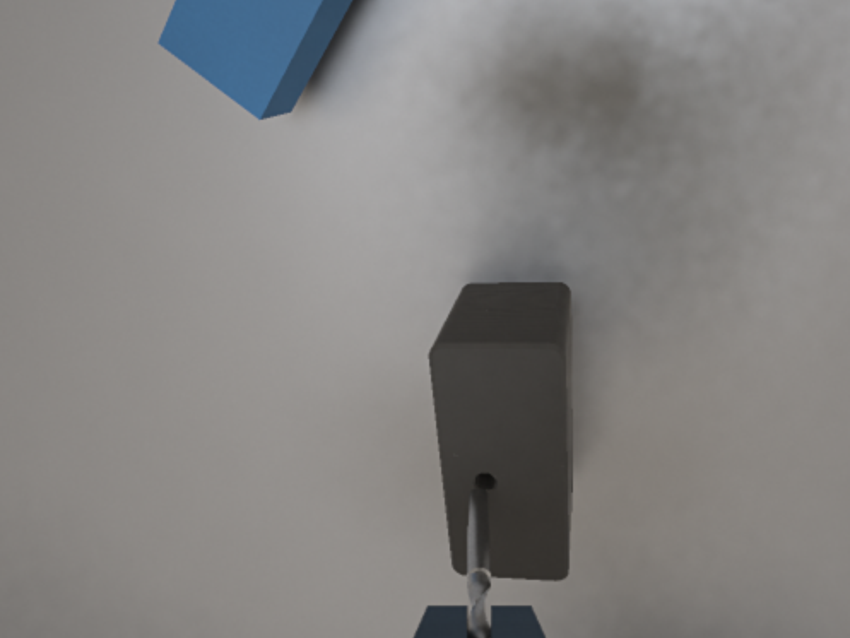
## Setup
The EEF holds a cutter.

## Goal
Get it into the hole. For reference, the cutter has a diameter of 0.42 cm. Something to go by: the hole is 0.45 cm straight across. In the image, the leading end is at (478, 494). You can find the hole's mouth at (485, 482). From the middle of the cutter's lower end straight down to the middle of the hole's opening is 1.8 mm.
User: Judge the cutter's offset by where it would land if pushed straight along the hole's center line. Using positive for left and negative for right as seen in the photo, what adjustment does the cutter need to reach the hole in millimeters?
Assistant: -1 mm

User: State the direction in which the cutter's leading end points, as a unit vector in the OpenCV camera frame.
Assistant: [-0.01, -0.42, 0.91]

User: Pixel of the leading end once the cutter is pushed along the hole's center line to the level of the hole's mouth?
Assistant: (479, 489)

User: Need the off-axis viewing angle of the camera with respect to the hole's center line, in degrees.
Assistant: 37

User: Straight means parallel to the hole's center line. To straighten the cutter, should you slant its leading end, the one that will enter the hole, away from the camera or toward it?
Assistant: toward

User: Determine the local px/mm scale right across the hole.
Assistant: 4.7

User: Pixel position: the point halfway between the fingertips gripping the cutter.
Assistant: (479, 632)

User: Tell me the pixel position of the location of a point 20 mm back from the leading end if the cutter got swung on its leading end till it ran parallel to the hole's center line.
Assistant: (461, 562)

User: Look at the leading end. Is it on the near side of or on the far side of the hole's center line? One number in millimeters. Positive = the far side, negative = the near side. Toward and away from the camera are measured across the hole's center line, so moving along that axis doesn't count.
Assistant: 2

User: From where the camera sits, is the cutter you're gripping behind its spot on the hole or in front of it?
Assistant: Behind

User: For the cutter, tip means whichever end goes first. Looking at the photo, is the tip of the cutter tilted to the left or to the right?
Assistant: To the left.

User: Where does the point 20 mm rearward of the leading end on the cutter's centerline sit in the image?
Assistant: (478, 561)
